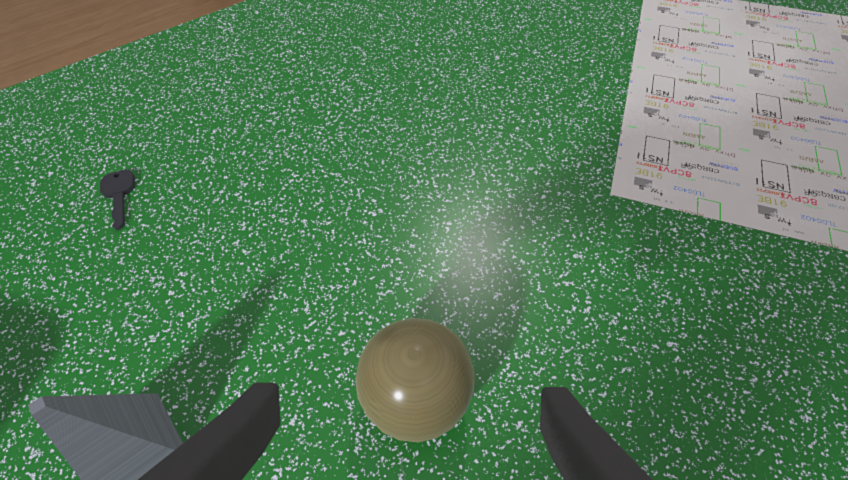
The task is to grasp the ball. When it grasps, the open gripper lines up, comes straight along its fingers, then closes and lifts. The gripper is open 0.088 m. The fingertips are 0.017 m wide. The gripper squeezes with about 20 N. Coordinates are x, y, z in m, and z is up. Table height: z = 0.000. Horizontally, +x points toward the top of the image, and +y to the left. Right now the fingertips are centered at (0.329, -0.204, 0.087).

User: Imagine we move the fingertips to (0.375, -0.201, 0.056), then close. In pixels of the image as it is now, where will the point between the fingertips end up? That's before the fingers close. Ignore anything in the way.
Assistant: (406, 323)

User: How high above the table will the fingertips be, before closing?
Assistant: 0.056 m

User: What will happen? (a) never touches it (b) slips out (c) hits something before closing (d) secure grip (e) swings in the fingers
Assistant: b
